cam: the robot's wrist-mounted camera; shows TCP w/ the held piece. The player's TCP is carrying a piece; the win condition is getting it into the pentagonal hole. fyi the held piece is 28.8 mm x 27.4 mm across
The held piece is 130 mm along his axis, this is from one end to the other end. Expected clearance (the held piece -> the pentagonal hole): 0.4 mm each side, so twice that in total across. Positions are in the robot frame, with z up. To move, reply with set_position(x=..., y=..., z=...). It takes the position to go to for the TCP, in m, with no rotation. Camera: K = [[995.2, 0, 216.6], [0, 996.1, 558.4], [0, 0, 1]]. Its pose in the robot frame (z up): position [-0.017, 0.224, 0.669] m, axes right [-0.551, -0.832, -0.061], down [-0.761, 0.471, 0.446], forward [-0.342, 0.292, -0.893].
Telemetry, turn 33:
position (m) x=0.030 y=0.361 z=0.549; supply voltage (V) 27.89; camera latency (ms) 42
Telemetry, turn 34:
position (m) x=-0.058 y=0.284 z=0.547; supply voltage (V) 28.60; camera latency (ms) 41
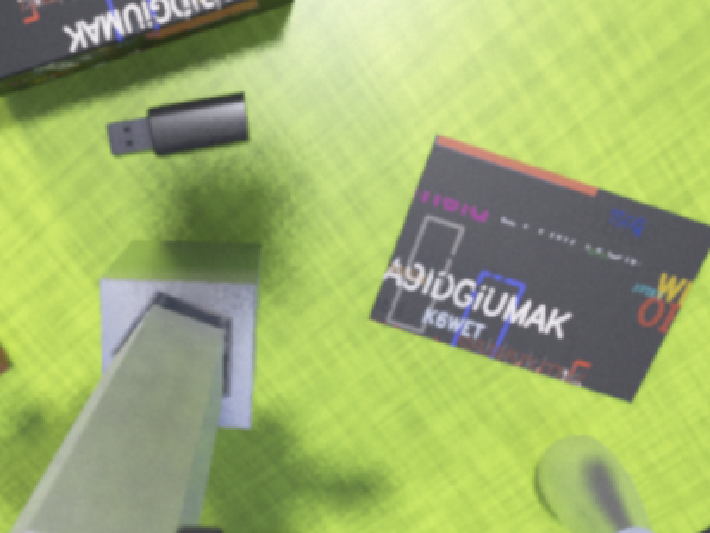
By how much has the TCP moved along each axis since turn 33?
x=-0.088 y=-0.077 z=-0.002

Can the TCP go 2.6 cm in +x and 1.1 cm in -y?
set_position(x=-0.032, y=0.273, z=0.547)

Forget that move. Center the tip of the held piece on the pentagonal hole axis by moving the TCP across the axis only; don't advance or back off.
set_position(x=-0.058, y=0.284, z=0.547)
